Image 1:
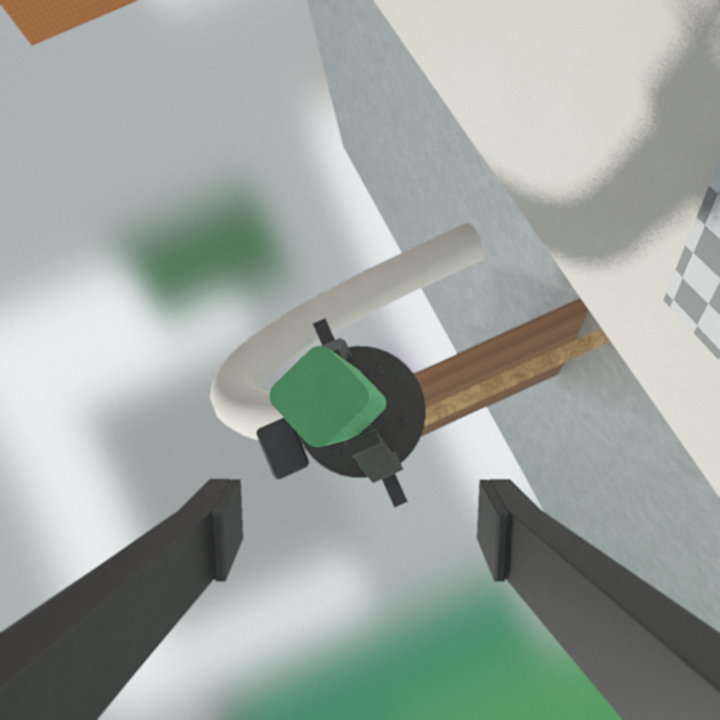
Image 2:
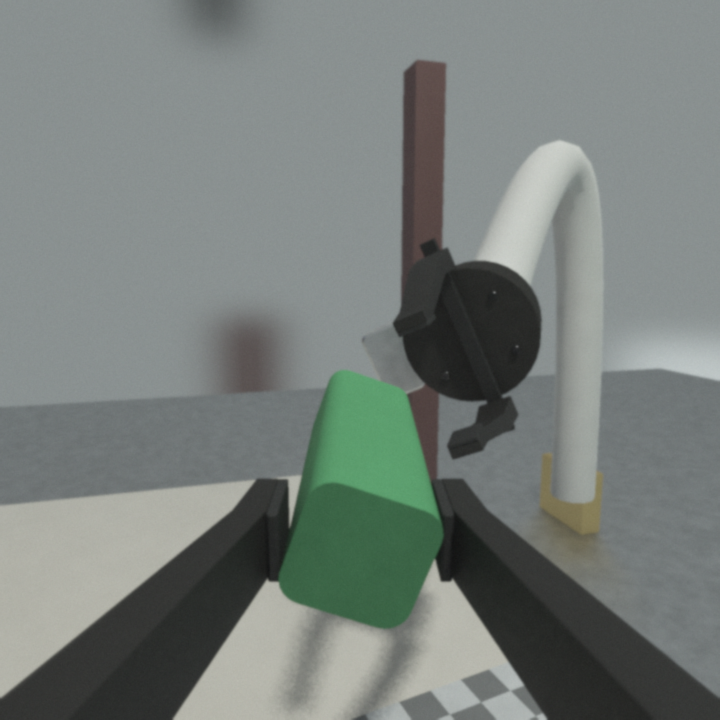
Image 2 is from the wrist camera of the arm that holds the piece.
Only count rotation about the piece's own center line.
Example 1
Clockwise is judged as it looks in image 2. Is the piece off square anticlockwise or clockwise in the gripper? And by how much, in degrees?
clockwise, 20°
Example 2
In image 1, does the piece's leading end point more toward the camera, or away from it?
toward
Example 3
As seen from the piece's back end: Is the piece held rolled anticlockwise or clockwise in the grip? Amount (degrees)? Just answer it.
clockwise, 20°
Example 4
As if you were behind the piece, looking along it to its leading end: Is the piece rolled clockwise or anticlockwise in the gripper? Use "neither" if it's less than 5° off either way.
clockwise
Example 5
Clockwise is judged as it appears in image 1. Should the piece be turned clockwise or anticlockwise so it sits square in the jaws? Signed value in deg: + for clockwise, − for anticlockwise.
20
